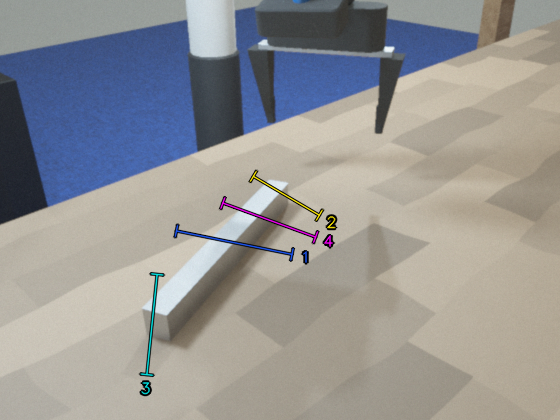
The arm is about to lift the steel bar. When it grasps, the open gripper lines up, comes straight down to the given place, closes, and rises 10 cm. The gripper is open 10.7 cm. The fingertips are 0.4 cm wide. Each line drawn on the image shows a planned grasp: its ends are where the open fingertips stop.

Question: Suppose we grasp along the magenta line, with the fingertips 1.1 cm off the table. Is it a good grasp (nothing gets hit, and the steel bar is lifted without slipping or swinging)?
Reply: No
